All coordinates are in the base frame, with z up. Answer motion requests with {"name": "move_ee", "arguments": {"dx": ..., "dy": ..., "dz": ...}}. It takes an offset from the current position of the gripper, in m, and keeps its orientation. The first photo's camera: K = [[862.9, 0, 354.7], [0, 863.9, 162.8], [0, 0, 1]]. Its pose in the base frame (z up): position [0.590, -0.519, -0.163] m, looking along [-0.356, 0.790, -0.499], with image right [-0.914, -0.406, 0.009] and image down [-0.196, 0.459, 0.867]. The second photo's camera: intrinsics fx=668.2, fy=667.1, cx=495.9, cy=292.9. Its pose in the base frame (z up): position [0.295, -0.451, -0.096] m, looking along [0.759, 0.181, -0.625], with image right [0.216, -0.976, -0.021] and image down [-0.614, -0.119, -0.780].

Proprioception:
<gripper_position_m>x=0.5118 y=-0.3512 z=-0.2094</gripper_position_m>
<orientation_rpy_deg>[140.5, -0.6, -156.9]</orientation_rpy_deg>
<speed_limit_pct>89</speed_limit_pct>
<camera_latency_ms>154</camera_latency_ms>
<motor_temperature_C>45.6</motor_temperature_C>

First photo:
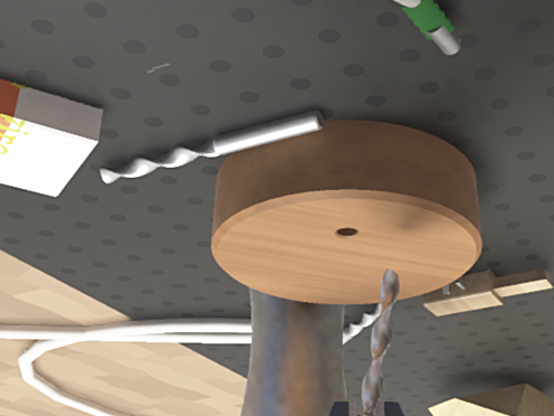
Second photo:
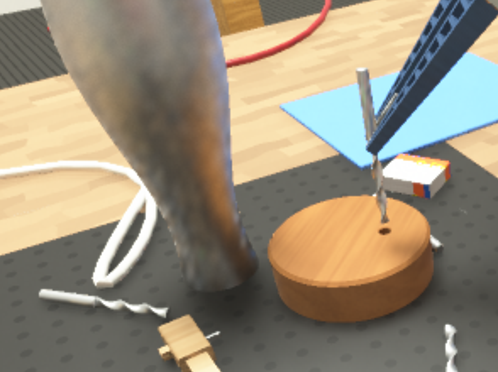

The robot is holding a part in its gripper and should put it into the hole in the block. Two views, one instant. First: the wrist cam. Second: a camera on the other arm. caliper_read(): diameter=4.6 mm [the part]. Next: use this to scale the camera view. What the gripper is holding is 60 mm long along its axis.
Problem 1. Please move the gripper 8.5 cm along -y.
{"name": "move_ee", "arguments": {"dx": 0.0000, "dy": -0.0850, "dz": 0.0000}}
